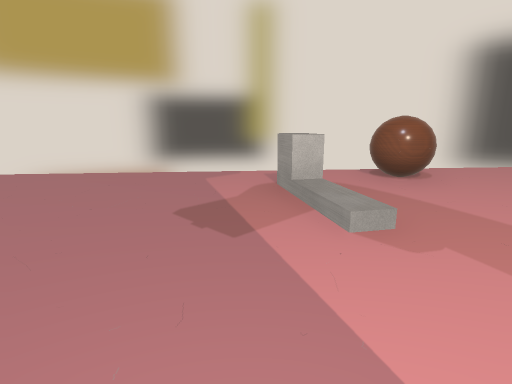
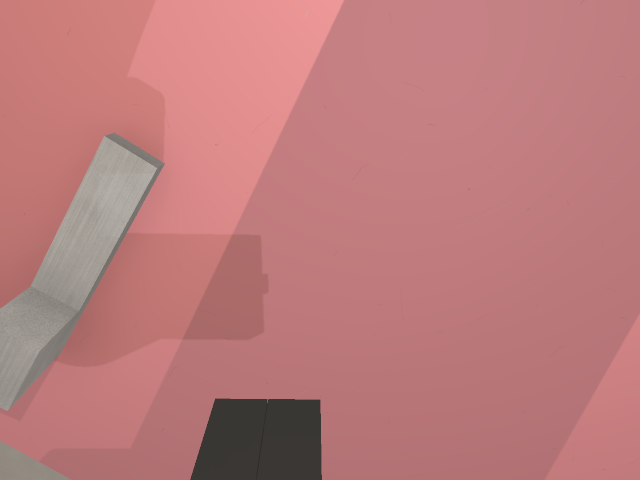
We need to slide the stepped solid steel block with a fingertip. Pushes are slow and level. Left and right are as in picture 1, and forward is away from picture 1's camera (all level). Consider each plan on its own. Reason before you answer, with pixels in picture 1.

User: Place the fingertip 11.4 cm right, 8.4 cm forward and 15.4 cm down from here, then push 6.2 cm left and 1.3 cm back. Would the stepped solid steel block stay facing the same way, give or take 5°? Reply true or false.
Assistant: Center of mass: (308, 172)
Path: (379, 199) to (301, 203)
Looking along the push, its line passes 5.5 cm left of the center of mass.
Pushing on the left turns it clockwise.
Answer: false

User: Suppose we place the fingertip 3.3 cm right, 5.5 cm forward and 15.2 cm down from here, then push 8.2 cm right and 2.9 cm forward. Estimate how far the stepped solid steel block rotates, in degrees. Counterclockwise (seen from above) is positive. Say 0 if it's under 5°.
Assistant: Center of mass: (308, 172)
Path: (274, 207) to (381, 196)
Looking along the push, its line passes 5.9 cm right of the center of mass.
Pushing on the right turns it counterclockwise.
Answer: 41
